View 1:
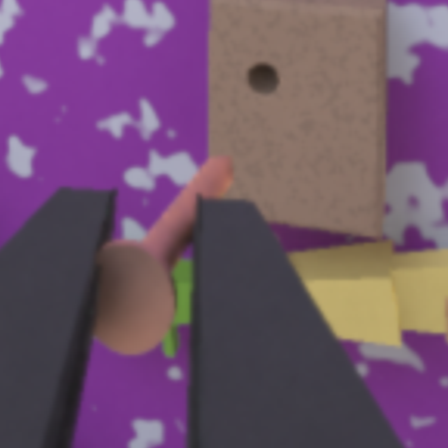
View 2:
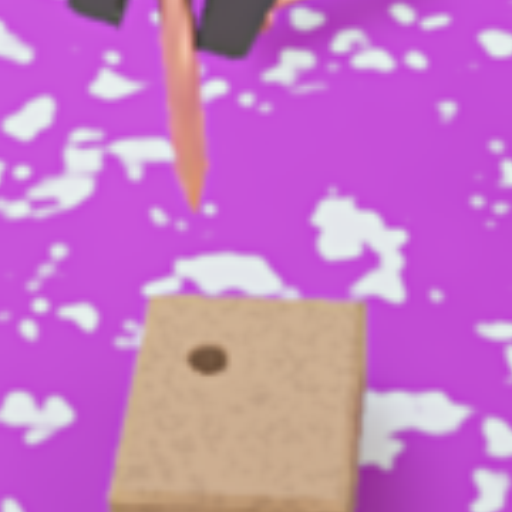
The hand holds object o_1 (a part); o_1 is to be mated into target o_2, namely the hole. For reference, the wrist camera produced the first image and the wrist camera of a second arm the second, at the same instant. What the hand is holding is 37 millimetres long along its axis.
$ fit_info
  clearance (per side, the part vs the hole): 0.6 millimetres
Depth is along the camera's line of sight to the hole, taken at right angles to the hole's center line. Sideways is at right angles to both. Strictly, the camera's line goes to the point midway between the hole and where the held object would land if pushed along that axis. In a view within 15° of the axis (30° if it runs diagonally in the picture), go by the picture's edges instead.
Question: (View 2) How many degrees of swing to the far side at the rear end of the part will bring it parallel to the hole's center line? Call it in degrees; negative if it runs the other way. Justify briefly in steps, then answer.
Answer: If it were straight, the part would be seen about 50° from end-on
It's seen about 59° from end-on
Its rear end leans 59 - 50 = 9° to the far side, so its leading end points to the near side
Final answer: -9
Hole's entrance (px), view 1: (263, 80)
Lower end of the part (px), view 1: (229, 157)
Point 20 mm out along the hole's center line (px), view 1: (236, 139)
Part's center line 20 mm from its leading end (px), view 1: (184, 219)
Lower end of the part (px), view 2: (195, 212)
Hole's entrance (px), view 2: (208, 358)
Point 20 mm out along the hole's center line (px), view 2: (196, 241)
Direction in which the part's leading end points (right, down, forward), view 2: [0.05, 0.79, 0.62]
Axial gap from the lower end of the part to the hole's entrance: 24.6 mm
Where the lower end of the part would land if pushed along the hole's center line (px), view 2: (209, 359)
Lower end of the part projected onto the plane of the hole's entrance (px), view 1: (264, 80)

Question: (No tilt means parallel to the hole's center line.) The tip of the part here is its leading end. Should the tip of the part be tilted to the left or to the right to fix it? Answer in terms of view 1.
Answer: The tip should be tilted to the left.

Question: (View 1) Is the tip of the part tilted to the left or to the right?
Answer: The tip is tilted to the right.

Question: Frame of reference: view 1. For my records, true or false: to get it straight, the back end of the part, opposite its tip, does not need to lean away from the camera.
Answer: False

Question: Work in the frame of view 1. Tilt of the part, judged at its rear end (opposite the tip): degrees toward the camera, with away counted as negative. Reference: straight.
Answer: 8°
